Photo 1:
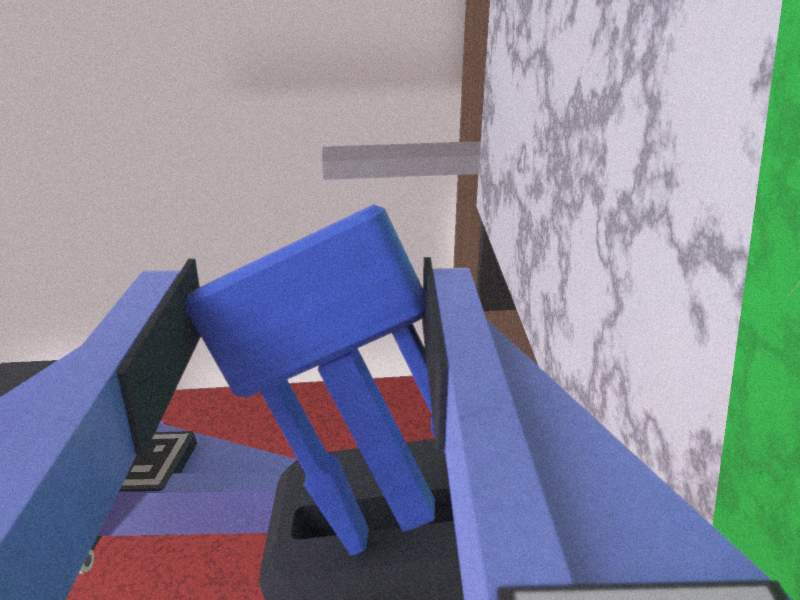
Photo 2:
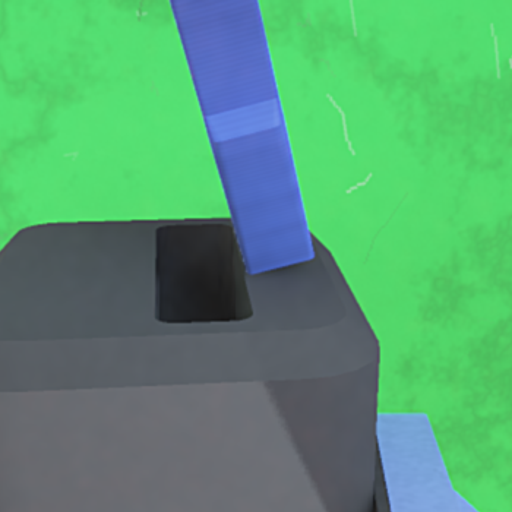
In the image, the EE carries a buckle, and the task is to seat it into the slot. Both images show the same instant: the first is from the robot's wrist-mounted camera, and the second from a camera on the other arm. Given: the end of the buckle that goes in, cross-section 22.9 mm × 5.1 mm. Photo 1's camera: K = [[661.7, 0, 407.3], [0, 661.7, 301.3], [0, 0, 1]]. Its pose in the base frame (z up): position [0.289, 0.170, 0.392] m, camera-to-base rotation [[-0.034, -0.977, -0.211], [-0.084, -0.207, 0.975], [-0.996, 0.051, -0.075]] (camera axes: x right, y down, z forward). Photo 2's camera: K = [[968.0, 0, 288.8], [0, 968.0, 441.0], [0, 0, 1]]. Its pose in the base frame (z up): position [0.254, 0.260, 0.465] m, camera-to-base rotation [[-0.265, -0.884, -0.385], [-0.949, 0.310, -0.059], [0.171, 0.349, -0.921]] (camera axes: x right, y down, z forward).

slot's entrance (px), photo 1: [375, 513]
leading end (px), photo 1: [420, 517]
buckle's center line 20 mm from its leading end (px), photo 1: [354, 390]
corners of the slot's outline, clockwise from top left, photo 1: [295, 507], [455, 487], [460, 520], [289, 540]
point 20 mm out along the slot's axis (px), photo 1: [351, 401]
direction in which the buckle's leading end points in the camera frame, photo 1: [0.43, 0.88, 0.20]
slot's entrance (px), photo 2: [198, 266]
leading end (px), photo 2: [263, 193]
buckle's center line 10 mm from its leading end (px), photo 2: [234, 77]
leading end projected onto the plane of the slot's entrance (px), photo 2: [263, 239]
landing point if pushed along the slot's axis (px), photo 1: [423, 537]
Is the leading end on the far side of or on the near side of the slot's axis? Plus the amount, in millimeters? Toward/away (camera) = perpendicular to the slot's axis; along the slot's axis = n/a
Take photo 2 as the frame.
far side, 7.1 mm
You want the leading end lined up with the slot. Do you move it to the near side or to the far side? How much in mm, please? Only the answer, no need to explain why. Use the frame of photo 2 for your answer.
near side, 7.1 mm
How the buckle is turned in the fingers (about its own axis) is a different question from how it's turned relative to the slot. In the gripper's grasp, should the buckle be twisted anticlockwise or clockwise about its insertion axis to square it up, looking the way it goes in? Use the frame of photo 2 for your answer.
Anticlockwise
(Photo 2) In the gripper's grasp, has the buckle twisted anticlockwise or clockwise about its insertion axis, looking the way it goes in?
Clockwise
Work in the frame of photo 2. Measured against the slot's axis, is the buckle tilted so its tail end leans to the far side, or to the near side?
near side
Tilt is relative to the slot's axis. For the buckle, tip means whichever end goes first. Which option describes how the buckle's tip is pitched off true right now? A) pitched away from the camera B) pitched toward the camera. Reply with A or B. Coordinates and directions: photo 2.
A
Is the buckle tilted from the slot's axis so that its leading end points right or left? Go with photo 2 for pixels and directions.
right
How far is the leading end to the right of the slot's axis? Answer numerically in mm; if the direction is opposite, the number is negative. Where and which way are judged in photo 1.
6.1
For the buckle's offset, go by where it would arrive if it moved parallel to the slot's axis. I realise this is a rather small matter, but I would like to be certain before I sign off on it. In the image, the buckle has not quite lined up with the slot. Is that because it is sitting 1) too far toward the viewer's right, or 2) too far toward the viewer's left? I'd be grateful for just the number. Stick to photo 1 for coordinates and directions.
1
